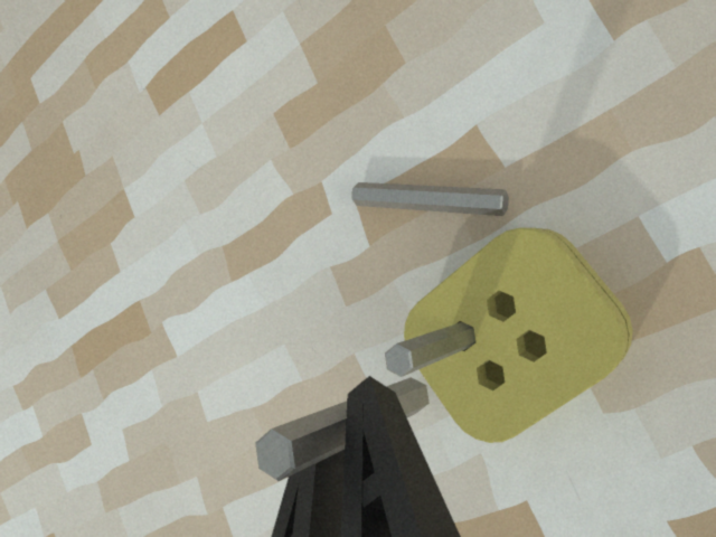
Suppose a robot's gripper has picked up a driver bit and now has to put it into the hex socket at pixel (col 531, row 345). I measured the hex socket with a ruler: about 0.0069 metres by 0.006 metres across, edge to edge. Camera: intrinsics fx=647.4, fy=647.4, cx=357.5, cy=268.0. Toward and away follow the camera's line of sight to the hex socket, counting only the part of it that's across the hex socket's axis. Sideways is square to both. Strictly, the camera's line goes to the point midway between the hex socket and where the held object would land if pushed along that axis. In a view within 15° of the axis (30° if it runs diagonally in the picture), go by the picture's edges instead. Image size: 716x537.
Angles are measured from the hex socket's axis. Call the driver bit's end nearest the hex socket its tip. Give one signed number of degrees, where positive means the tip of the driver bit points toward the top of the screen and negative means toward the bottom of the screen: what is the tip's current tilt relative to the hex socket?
-2
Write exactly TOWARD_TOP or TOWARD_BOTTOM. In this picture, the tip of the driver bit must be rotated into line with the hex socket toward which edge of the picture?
TOWARD_TOP
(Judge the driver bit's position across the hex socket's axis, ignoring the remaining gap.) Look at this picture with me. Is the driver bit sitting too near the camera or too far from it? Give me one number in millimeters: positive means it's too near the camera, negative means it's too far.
-10.2 mm
